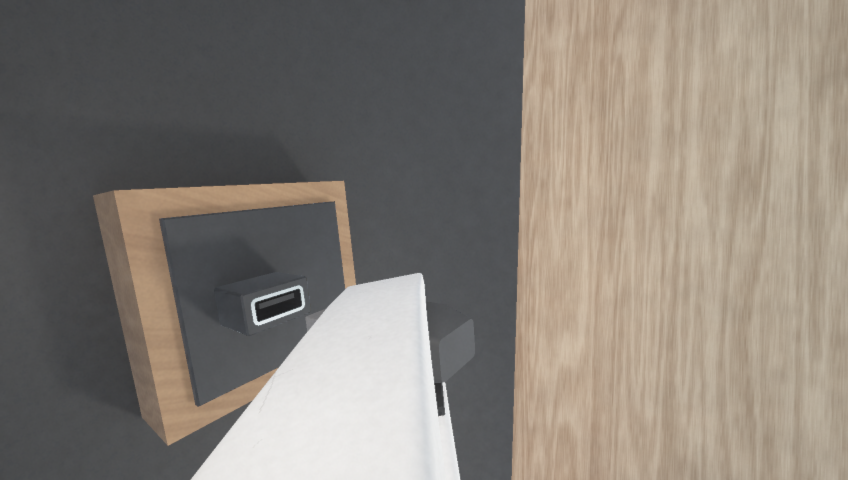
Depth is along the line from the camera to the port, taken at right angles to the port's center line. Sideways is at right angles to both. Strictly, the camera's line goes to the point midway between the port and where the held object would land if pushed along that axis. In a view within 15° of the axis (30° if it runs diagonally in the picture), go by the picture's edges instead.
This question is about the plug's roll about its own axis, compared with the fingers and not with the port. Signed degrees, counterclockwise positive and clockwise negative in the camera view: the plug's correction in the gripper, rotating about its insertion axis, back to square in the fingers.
12°
